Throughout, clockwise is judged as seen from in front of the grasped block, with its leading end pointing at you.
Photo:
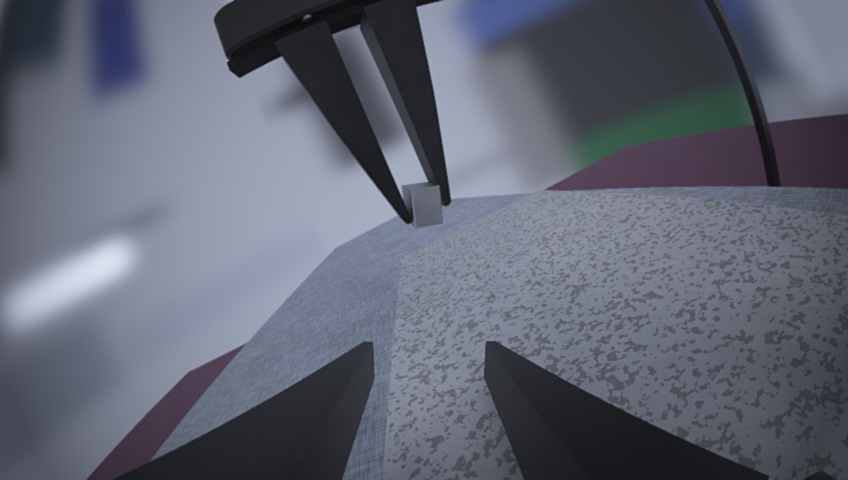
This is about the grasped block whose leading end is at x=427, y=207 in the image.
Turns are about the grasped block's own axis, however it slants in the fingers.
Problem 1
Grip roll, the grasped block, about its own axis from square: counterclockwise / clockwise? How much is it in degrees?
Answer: clockwise, 17°
